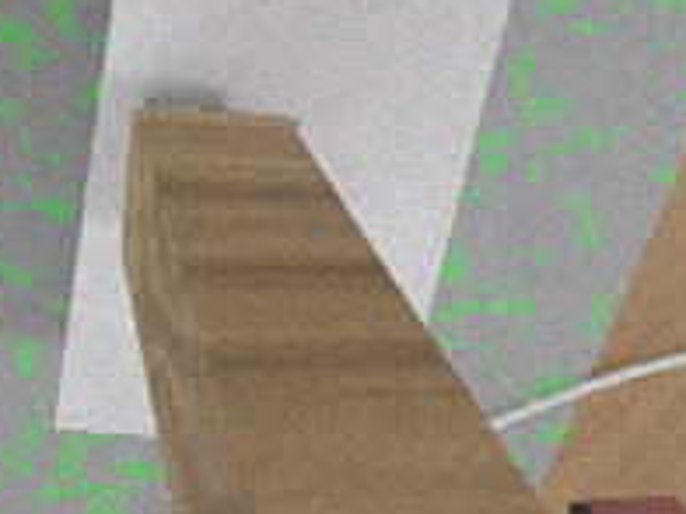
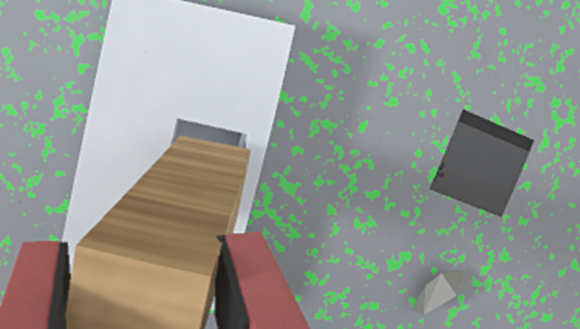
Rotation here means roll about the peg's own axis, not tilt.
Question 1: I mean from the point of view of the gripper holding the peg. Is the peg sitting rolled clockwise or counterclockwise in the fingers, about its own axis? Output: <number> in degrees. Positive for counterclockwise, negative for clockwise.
-11
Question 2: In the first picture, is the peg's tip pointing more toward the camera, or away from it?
Away
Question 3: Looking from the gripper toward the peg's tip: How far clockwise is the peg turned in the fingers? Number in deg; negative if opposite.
11
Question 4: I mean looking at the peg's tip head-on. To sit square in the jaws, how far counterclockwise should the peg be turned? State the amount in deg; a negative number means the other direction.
-11
